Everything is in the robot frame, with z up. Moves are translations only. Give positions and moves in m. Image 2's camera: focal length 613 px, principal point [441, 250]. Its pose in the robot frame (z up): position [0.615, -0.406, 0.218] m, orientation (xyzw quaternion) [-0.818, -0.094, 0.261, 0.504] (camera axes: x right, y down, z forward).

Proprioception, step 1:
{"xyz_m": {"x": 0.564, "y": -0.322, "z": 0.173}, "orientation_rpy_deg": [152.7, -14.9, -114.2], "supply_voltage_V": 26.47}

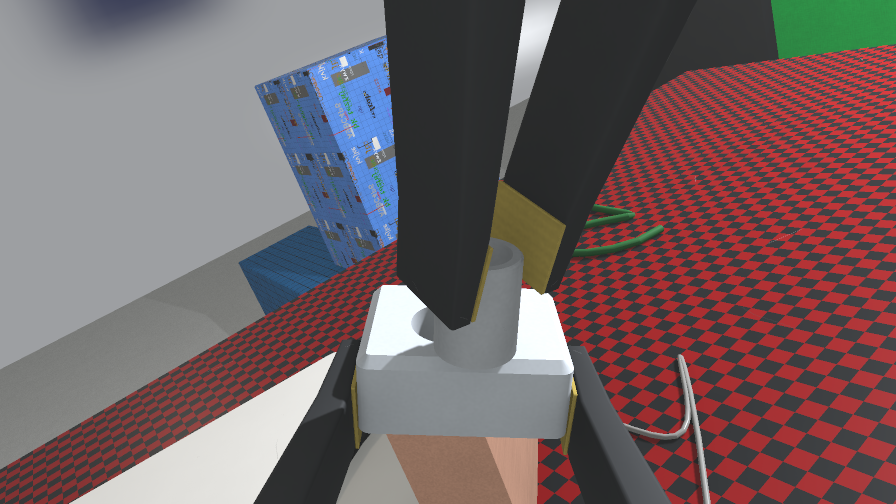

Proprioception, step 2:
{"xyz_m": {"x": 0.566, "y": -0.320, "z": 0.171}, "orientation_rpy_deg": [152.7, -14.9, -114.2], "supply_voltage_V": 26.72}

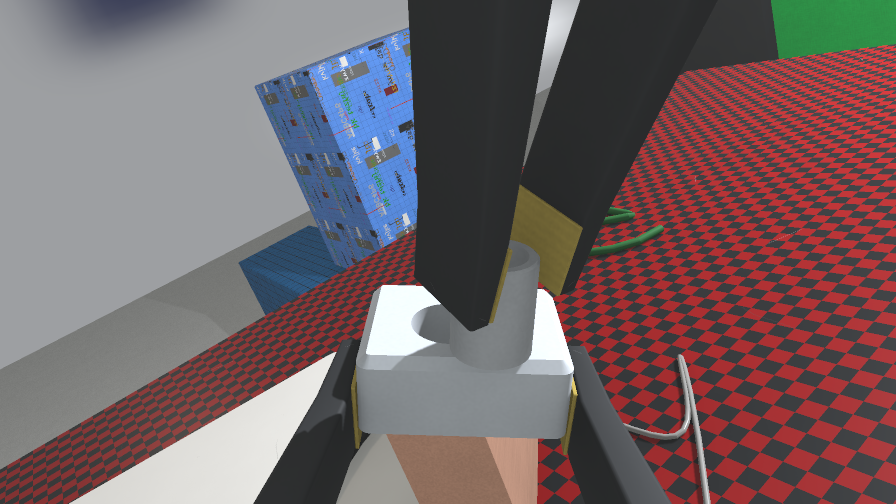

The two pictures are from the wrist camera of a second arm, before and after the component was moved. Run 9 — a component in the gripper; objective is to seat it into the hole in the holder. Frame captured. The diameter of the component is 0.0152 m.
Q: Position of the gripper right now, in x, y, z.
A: {"x": 0.566, "y": -0.320, "z": 0.171}
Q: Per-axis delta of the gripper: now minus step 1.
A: {"x": 0.002, "y": 0.002, "z": -0.002}
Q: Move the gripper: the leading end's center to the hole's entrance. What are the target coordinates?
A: {"x": 0.555, "y": -0.314, "z": 0.173}
